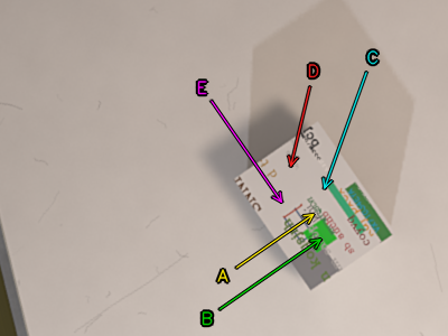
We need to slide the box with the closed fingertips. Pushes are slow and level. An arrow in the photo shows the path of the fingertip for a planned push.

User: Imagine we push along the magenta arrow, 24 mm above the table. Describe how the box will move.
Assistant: It slides, and turns counterclockwise by about 15° (seen from above).
